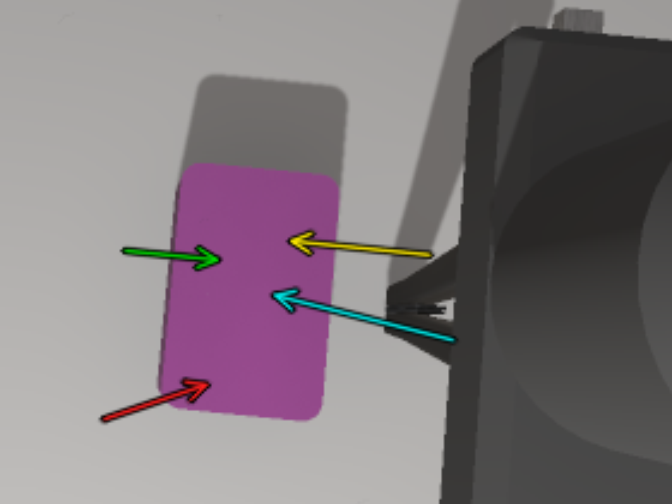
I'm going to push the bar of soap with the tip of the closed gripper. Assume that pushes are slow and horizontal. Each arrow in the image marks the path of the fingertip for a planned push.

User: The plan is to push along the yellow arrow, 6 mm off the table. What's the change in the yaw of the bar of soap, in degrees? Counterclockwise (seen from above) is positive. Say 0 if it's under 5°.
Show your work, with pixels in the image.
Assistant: The push goes from (430, 255) to (291, 241).
In the image, it goes mostly left.
The center of mass is at (245, 292).
The push's line passes above the center of mass.
Pushing left, above the center of mass, turns it counterclockwise.
Answer: 10
